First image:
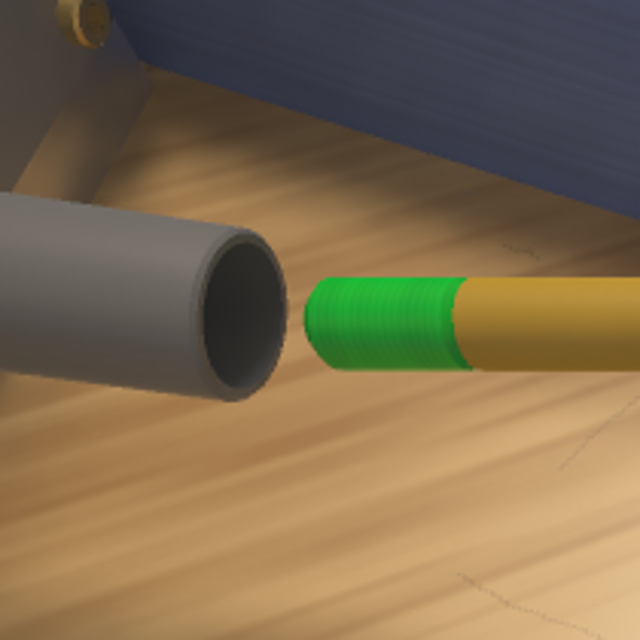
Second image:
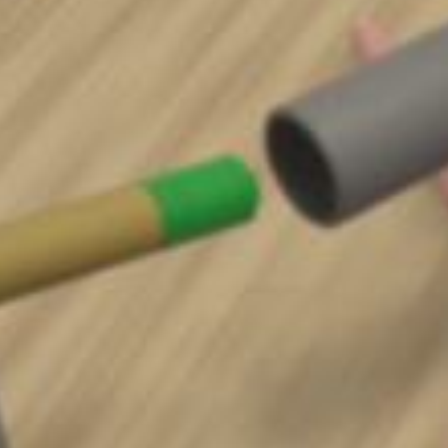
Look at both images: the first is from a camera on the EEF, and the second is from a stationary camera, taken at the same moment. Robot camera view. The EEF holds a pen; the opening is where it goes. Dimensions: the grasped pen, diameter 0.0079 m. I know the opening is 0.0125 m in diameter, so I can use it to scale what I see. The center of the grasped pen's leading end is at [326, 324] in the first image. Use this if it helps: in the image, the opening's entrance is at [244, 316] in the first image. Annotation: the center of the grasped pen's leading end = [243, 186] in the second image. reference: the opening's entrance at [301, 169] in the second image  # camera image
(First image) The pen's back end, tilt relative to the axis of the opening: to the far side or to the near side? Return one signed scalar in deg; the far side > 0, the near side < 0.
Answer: -8

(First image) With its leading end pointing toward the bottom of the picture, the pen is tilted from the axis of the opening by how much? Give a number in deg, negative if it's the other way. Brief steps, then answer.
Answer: Leading end at [326, 324]
20 mm back along its center line: [559, 324]
If it were straight, that would be at [572, 359]
The difference has a component of 32.3 px toward the top of the picture
At about 11.62 px/mm, that's 32.3 / 11.62 = 2.8 mm
Its back end leans asin(2.8 / 20) = 8° that way, so its leading end points toward the bottom of the picture
Answer: 8
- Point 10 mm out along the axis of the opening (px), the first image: [369, 333]
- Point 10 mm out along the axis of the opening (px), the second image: [225, 208]
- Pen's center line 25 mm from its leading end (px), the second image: [39, 251]
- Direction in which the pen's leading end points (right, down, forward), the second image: [0.67, -0.22, 0.71]
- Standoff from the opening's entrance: 7.0 mm
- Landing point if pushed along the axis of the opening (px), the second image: [297, 159]
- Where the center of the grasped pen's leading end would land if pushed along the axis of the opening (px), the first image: [236, 311]

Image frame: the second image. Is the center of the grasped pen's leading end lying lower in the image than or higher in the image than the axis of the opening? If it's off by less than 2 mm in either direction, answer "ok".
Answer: ok

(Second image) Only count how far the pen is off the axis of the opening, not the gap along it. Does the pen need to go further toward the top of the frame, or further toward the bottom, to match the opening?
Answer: Further toward the bottom

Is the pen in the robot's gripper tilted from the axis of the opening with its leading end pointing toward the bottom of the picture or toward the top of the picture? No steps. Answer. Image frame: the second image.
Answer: Down

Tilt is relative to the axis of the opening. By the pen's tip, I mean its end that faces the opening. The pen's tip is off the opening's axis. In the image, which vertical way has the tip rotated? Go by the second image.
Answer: Down
